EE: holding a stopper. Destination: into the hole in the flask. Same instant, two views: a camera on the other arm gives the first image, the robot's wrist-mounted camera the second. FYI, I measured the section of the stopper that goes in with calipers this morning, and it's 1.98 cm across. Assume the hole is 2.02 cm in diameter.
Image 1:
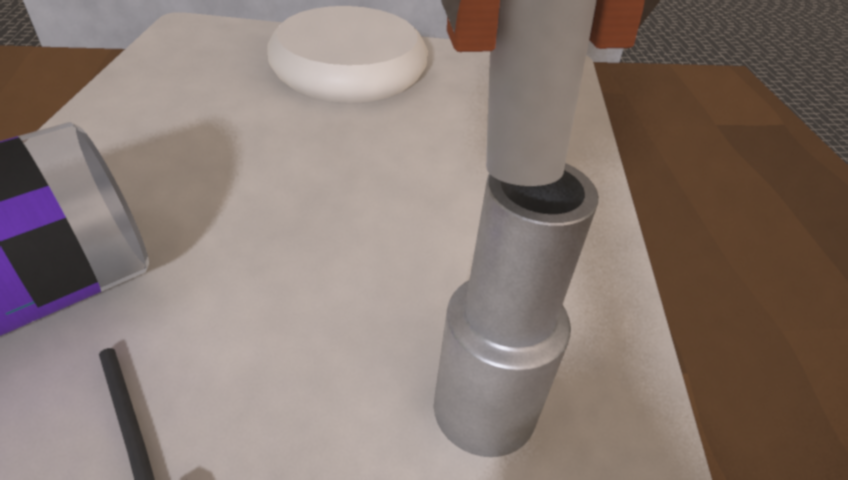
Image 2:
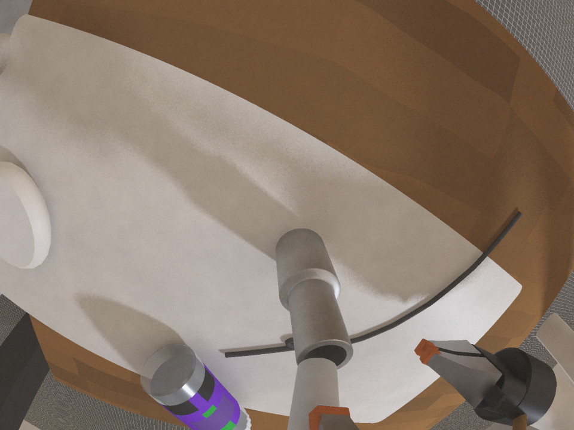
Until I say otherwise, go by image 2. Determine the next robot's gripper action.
Tilt the stopper's rear end 10.3° to the right and 3.3° away from the viewer, pivoting on its leading end. Shift the stopper 5 mm to the right and 2 mm toward the viewer. Then slide it straight in.
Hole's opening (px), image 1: (542, 187)
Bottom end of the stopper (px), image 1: (524, 168)
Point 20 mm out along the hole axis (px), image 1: (562, 113)
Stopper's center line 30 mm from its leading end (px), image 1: (539, 37)
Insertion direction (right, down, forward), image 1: [-0.07, 0.72, 0.69]
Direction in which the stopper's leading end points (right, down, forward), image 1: [-0.01, 0.83, 0.55]
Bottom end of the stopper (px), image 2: (317, 369)
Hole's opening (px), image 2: (325, 358)
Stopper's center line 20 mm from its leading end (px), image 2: (315, 406)
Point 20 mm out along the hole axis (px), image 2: (333, 394)
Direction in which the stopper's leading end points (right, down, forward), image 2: [0.11, -0.37, 0.92]
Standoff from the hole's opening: 3 mm
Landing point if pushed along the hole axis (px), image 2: (316, 363)
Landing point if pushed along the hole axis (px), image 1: (521, 180)
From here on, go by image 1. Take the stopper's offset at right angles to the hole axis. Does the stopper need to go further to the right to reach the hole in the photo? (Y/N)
Y
